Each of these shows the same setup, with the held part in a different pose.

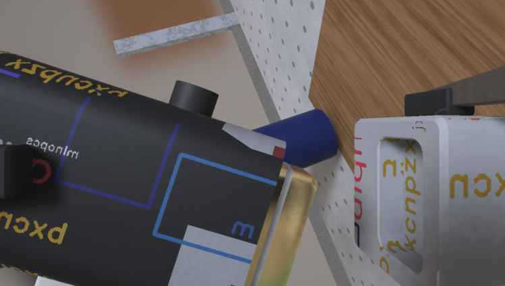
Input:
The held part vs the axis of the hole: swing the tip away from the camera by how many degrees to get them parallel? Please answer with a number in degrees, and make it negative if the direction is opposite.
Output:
+0.3

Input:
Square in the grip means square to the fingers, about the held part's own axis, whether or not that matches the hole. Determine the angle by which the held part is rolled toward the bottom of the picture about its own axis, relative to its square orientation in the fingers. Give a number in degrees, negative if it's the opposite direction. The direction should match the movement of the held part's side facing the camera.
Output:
+0.9

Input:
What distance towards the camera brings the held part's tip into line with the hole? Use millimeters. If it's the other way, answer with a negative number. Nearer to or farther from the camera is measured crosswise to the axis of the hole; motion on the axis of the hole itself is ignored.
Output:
-6.0

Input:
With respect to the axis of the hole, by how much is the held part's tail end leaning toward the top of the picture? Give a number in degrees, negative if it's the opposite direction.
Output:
+19.1

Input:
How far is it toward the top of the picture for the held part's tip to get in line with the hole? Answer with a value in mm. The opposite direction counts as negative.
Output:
+6.2
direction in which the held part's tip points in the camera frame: [0.95, 0.31, 0.07]

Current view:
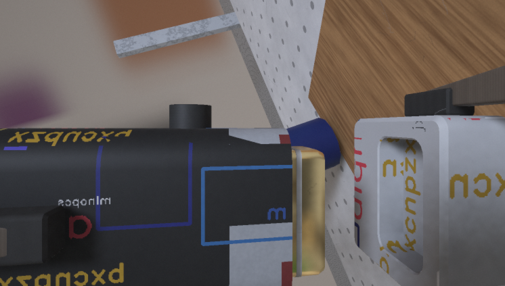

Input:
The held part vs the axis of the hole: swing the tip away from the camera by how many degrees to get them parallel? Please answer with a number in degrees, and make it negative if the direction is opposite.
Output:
0.0

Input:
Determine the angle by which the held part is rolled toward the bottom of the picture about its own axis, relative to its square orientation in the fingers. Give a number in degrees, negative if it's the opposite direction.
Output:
0.0

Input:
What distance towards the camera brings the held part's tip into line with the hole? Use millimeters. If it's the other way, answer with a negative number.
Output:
-0.8

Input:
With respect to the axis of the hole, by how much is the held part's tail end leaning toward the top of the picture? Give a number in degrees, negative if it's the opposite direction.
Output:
0.0

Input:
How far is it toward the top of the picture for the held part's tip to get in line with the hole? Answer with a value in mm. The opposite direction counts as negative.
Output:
+0.2
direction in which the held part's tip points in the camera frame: [0.98, 0.00, 0.19]

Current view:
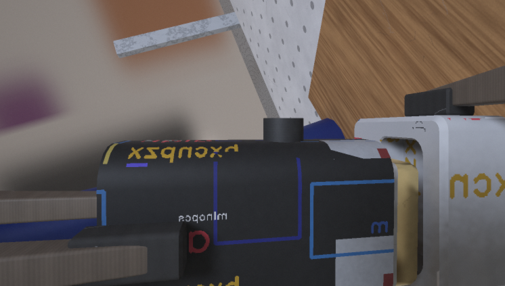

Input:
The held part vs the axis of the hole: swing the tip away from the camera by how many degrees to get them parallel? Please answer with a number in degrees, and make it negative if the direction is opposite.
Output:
0.0

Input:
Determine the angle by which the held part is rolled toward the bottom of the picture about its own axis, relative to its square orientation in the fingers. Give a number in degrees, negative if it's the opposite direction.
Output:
0.0

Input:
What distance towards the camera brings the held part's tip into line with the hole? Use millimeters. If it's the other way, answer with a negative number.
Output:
-2.5

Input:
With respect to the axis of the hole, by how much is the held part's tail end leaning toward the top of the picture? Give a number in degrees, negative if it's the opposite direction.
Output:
0.0

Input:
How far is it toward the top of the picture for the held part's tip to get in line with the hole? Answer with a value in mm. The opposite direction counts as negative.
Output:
+3.5
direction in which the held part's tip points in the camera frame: [0.98, 0.00, 0.19]

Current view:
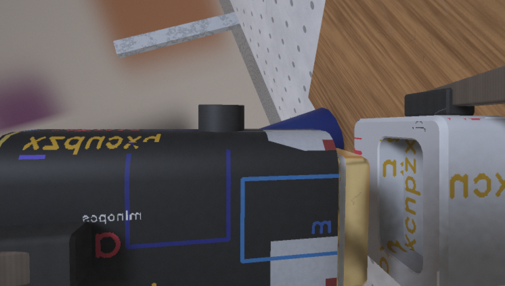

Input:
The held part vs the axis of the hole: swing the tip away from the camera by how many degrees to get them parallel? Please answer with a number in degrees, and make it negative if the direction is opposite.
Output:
-1.0

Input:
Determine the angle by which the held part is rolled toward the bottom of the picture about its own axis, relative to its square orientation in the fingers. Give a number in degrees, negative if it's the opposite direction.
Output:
+0.3

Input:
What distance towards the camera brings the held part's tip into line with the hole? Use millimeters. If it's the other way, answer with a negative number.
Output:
-6.7

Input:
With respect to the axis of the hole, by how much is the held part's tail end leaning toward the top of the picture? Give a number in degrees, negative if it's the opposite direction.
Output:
-0.2

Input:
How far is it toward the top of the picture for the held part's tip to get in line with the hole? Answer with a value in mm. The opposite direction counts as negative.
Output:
+2.2
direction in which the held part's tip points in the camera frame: [0.98, 0.00, 0.20]

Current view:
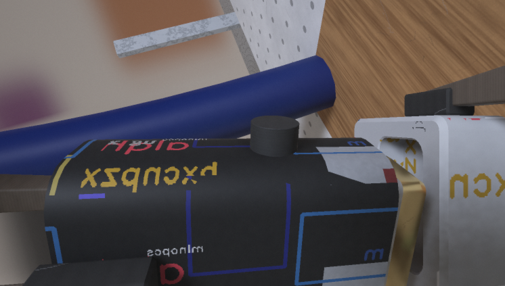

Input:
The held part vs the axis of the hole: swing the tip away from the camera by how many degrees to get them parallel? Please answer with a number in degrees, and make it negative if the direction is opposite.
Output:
0.0

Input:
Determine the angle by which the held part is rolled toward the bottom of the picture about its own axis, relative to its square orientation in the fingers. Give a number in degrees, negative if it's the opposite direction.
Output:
0.0

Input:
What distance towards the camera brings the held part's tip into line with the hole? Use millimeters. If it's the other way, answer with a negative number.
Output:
-7.2

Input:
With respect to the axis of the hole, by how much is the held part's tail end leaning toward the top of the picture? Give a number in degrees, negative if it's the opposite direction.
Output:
0.0

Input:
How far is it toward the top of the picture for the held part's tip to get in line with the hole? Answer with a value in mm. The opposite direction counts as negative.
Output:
+5.0
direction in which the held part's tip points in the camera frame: [0.98, 0.00, 0.19]

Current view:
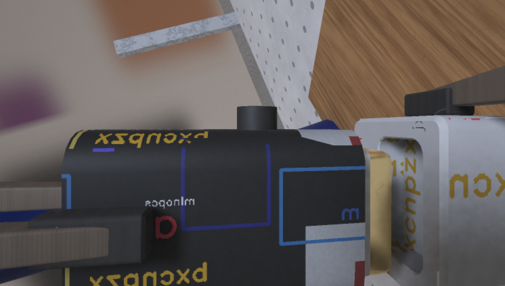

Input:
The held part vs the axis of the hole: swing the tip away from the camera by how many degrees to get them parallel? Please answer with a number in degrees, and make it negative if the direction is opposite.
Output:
0.0

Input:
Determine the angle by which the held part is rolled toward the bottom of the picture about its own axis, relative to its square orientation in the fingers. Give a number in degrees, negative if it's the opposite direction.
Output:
0.0

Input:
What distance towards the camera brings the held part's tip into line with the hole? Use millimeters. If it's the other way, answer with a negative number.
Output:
-2.3

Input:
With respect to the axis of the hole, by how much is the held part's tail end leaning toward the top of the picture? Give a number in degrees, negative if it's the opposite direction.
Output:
0.0

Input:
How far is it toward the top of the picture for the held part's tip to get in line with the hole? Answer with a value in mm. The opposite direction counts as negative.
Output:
+1.0
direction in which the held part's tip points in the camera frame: [0.98, 0.00, 0.19]

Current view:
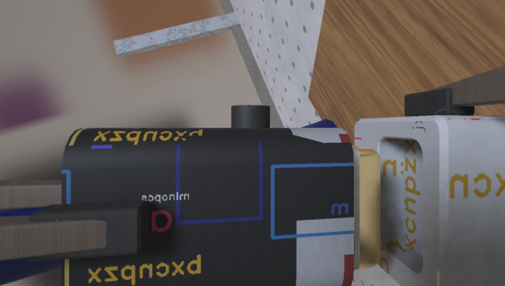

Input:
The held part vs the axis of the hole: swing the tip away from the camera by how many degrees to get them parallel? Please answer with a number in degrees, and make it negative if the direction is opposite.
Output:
0.0

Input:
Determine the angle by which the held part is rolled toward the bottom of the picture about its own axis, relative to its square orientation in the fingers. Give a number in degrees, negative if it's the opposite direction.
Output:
0.0

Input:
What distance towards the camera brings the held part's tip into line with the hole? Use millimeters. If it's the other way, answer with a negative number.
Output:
0.0

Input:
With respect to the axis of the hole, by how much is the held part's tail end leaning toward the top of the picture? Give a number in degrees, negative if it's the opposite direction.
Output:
0.0

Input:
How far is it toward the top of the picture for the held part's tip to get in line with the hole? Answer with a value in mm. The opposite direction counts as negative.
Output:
0.0
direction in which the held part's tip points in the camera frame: [0.98, 0.00, 0.19]

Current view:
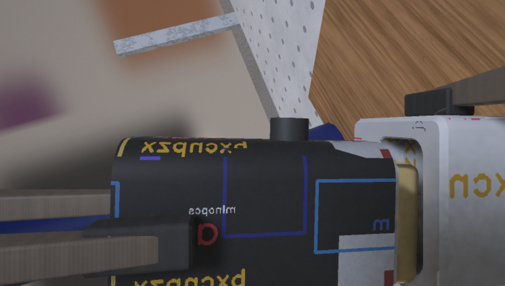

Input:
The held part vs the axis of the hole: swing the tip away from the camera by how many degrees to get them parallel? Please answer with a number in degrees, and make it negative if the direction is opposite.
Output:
-1.1

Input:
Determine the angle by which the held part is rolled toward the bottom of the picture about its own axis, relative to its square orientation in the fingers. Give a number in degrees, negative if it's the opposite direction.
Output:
0.0

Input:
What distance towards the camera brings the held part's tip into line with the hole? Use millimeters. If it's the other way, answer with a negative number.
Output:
-0.3

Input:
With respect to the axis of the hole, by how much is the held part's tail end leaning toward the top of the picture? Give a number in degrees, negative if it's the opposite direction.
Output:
+1.2

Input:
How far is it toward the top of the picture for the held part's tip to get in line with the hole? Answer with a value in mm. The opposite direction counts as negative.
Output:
+3.7
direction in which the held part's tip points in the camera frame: [0.98, 0.03, 0.20]
